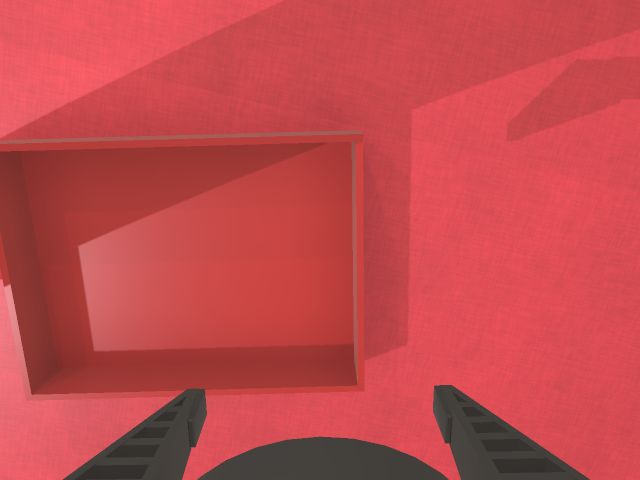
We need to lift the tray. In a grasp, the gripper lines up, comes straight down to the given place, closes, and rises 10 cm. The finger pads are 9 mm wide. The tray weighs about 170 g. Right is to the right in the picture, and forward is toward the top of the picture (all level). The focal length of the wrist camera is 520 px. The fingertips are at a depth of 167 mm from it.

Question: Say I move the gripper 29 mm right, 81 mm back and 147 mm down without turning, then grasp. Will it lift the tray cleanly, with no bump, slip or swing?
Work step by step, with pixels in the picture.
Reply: Open fingertips: (305, 385) and (420, 383)
Their height above the table: 24 mm
Way in: a finger hits the tray at (304, 392).
Answer: No

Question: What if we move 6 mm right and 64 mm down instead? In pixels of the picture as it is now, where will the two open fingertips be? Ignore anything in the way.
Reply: (249, 320) and (415, 318)

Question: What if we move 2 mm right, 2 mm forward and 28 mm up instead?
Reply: (191, 453) and (463, 449)

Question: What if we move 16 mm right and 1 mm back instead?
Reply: (256, 405) and (482, 401)

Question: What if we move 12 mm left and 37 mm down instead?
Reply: (194, 349) and (382, 346)
